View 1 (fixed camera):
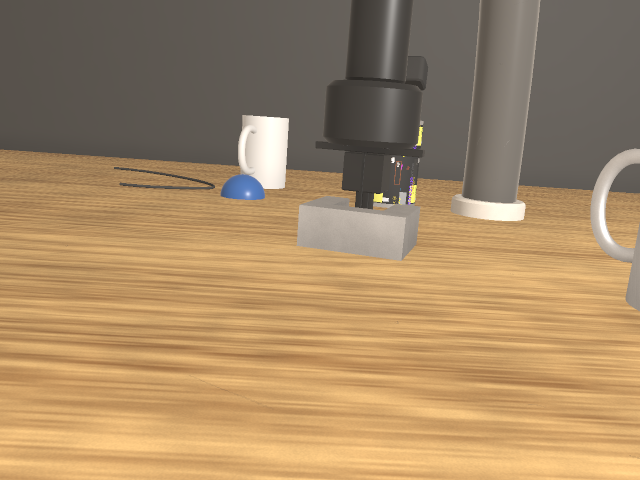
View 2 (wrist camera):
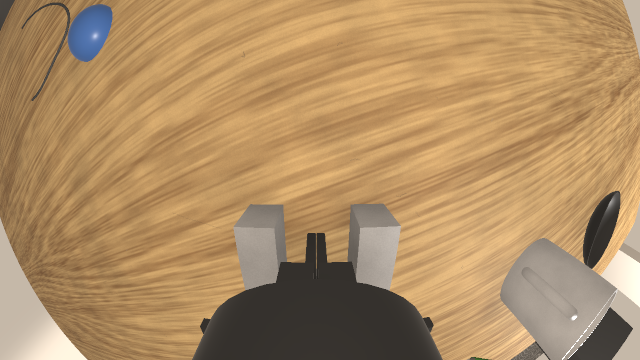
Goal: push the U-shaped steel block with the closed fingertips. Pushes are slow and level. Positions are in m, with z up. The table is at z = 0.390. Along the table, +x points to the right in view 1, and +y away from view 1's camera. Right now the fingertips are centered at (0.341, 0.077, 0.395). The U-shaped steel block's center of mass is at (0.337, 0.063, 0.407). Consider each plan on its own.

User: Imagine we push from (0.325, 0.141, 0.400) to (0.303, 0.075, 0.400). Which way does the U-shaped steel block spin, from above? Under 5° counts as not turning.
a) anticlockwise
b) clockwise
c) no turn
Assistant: a

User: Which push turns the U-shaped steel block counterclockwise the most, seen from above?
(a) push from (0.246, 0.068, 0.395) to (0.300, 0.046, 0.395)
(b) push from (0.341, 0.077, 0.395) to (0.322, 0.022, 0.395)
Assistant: (a)

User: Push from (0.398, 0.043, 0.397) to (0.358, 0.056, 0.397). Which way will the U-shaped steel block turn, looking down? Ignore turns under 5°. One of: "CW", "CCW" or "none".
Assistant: none
